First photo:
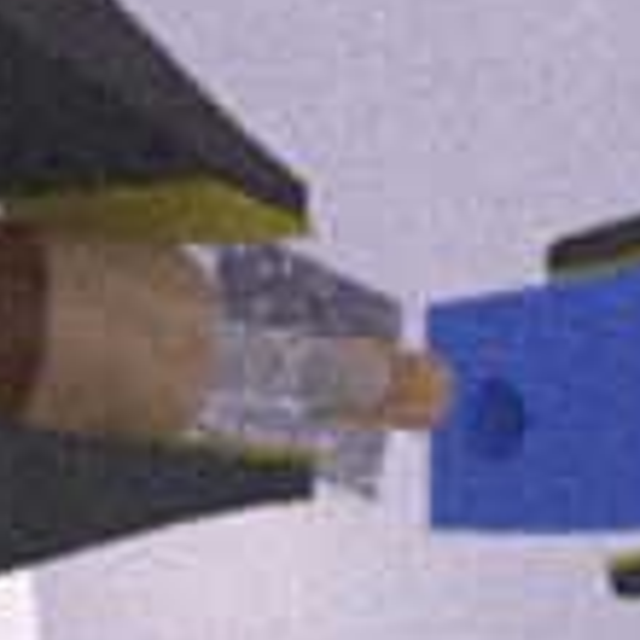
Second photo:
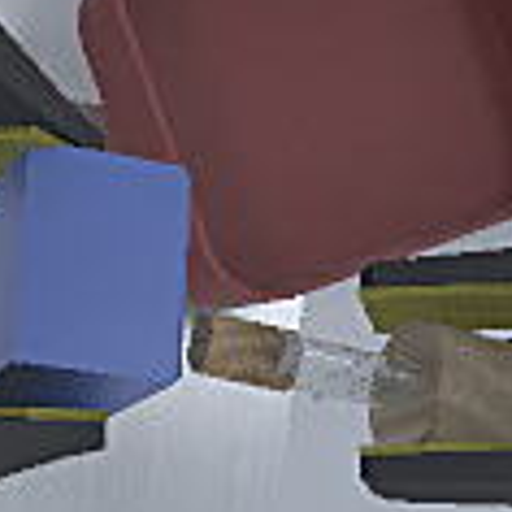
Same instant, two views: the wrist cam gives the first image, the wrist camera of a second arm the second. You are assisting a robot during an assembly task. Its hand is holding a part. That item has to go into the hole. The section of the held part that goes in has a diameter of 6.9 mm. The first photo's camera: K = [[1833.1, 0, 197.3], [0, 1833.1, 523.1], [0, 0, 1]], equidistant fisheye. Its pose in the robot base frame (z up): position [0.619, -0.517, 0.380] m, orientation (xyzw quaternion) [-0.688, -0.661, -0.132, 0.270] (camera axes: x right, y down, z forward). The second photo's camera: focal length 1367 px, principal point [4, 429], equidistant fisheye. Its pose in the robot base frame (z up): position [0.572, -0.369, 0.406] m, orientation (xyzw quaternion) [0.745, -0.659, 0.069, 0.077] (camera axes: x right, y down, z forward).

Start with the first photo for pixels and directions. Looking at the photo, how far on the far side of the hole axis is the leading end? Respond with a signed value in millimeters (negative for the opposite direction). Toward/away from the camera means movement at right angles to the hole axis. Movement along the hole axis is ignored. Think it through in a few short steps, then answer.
The first photo: leading end at [426, 391], hole at [495, 422]
The second photo: leading end at [199, 341], hole at [119, 313]
Let g be the gap along the axis, d the offset away from the first photo's camera, and s the offset downward in the first photo
s ≈ -2.2 mm
In the first photo it looks 5.9 mm out along the axis: 0.76 g + 0.65 d + 0.01 s = 5.9
In the second photo it looks 8.9 mm out along the axis: 0.95 g - 0.28 d - 0.12 s = 8.9
Solving: g = 8.8 mm, d = -1.1 mm
Answer: -1.1
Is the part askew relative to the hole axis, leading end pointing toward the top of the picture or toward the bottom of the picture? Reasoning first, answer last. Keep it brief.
Leading end at [426, 391]
30 mm back along its center line: [109, 345]
If it were straight, that would be at [108, 371]
The difference has a component of 25.5 px toward the top of the picture
At about 13.42 px/mm, that's 25.5 / 13.42 = 1.9 mm
Its rear end leans asin(1.9 / 30) = 4° that way, so its leading end points toward the bottom of the picture
Answer: Down
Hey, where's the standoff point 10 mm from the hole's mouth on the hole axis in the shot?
[404, 416]
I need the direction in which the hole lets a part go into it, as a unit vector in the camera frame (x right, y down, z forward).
[0.85, 0.01, 0.52]
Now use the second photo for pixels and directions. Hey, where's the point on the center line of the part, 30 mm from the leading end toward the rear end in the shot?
[435, 395]
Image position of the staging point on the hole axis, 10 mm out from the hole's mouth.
[206, 327]
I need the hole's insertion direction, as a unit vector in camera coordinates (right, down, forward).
[-0.96, -0.12, -0.23]
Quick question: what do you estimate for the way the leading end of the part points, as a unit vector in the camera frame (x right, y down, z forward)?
[-0.96, -0.18, -0.23]
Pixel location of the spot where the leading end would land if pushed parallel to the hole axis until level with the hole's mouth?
[122, 329]
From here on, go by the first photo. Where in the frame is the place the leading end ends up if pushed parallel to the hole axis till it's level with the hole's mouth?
[505, 397]
